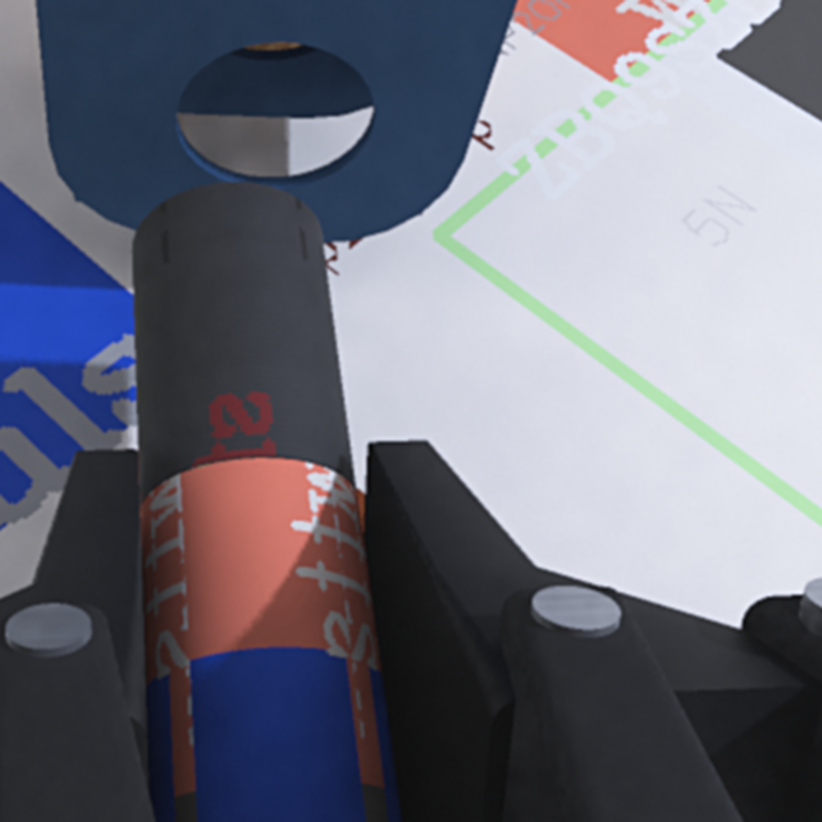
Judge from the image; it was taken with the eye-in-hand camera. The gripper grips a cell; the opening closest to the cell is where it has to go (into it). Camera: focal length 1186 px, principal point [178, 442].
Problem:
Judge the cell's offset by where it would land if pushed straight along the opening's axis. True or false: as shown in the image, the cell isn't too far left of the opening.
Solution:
False
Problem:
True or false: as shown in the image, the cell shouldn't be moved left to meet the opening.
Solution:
True
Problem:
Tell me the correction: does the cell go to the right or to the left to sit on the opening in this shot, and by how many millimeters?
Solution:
To the right, 4.7 millimeters
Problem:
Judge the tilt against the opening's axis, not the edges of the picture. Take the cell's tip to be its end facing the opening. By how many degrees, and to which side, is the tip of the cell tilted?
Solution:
4° to the left
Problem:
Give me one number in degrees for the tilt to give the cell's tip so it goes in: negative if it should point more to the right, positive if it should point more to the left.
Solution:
-4°
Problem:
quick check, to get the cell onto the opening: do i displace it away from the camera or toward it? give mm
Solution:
toward the camera, 4.7 mm
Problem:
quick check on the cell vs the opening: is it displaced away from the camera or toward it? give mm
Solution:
away from the camera, 4.7 mm
